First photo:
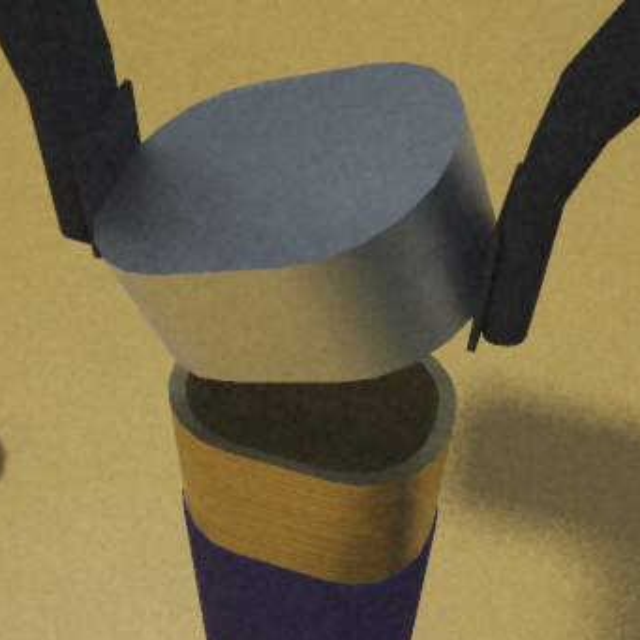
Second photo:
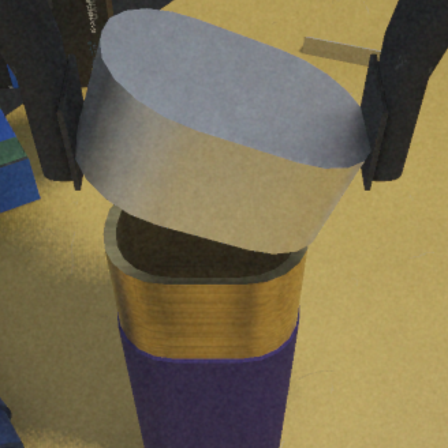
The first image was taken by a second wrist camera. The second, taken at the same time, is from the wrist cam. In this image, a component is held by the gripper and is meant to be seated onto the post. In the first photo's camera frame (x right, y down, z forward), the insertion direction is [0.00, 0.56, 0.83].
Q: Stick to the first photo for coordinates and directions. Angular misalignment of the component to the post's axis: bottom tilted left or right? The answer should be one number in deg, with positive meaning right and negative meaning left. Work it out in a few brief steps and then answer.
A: Bottom at (323, 282)
10 mm back along its center line: (289, 214)
If it were straight, that would be at (325, 209)
The difference has a component of 35.8 px left
At about 9.64 px/mm, that's 35.8 / 9.64 = 3.7 mm
Its upper end leans asin(3.7 / 10) = 22° that way, so its bottom points right
Answer: 22

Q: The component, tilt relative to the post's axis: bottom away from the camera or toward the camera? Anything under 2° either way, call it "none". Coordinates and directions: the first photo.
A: none

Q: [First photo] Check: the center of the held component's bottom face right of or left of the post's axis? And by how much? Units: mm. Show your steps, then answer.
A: Bottom at (323, 282), post at (311, 390)
Gap along the axis ≈ 14.9 mm
Pushed straight on, it lands at (320, 373)
Its miss has a component of 8.2 px right
Scale that way ≈ 8.06 px/mm
Offset = 8.2 / 8.06 = 1.0 mm
Answer: right, 1.0 mm

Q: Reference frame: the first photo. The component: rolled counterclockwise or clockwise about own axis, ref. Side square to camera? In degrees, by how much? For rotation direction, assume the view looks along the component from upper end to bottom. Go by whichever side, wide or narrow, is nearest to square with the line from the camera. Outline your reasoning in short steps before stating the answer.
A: Across its bottom, its midline runs from (178, 289) to (496, 274)
Square to the camera, that would run from (168, 363) to (485, 198)
So it's rolled about 36° clockwise
Answer: clockwise, 36°

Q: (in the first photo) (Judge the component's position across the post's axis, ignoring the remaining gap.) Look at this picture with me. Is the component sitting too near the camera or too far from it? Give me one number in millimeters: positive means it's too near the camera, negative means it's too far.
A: -2.9 mm

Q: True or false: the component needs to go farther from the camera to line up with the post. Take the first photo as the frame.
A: False
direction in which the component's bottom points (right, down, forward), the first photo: [0.37, 0.54, 0.75]
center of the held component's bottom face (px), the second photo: (203, 176)
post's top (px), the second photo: (206, 228)
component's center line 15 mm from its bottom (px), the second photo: (240, 92)
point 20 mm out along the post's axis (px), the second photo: (203, 136)
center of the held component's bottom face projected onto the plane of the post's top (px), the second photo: (205, 241)
